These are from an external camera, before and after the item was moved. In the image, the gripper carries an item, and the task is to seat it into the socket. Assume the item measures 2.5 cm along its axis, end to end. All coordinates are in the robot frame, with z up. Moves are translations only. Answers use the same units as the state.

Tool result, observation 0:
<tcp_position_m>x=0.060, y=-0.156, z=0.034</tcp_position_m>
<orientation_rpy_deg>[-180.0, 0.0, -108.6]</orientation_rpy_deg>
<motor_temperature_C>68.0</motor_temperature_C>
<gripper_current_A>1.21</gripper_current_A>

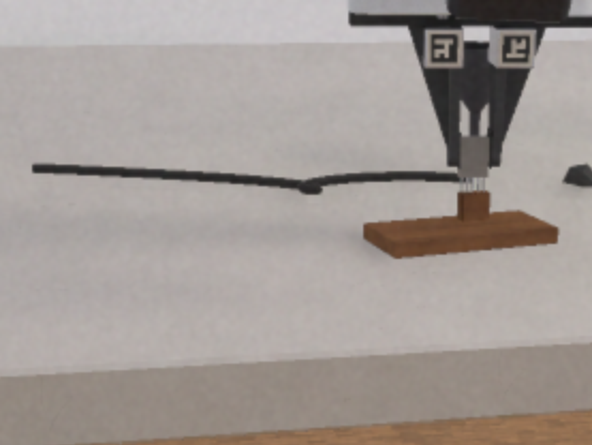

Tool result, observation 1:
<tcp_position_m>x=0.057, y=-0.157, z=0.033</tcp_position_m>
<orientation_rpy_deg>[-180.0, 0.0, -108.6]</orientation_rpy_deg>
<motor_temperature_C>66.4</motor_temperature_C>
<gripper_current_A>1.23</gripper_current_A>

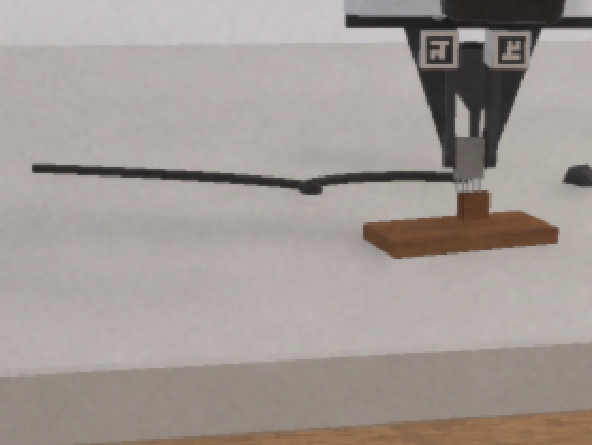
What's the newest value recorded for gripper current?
1.23 A
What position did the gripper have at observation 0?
x=0.060, y=-0.156, z=0.034
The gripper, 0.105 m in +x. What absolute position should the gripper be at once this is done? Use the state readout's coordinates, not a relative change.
x=0.162, y=-0.157, z=0.033
